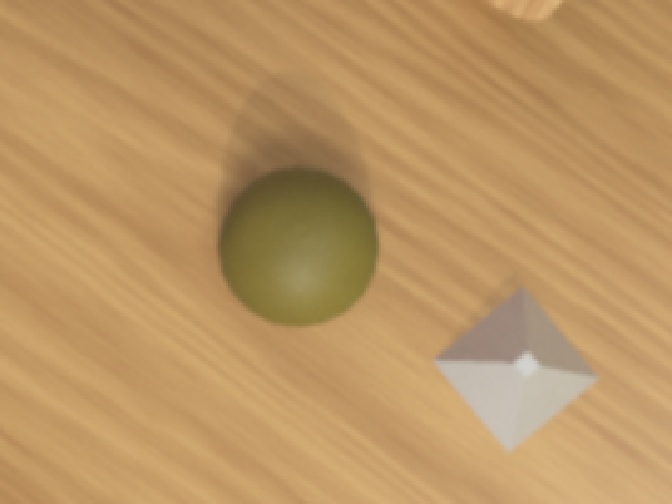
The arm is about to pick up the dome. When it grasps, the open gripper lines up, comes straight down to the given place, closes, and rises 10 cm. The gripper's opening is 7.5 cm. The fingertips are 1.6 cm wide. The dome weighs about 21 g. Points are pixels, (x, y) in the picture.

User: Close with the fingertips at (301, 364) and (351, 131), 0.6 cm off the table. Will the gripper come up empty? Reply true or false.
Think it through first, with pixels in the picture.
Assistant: Way in: clear.
The fingers overlap it by 2.0 cm from their tips.
Width at the pads: 4.8 cm
Once gripped, the pads press on it about 15° from head-on.
Weight: about 21 g
Center of mass: (299, 241), 0.9 cm horizontally from the middle of where it's gripped
The pads can hold that.
Answer: false
